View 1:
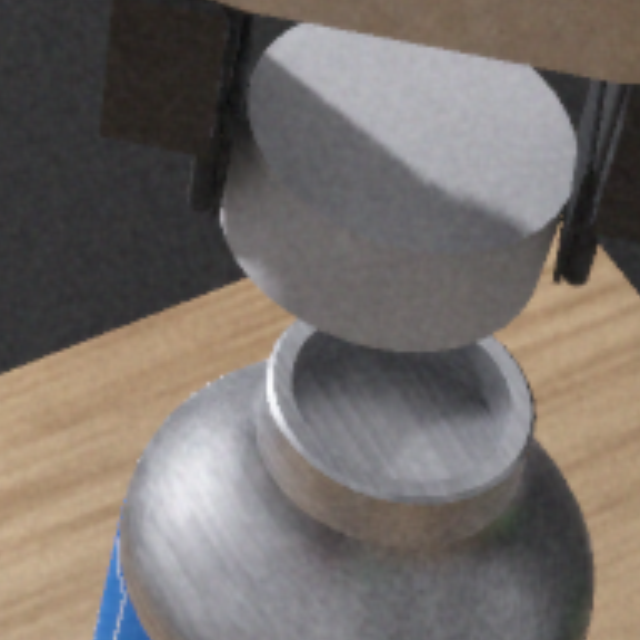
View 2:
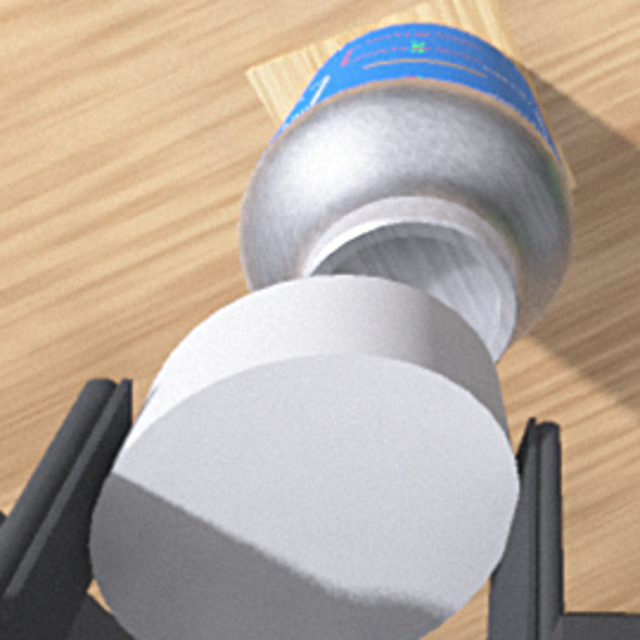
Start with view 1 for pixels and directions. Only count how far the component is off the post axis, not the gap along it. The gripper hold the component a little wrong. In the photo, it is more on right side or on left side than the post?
Left side
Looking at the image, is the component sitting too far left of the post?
Yes
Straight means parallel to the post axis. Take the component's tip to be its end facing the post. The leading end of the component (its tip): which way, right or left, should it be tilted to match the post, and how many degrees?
Right, 2°
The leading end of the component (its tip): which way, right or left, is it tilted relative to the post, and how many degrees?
Left, 2°
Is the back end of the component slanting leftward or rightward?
It slants rightward.
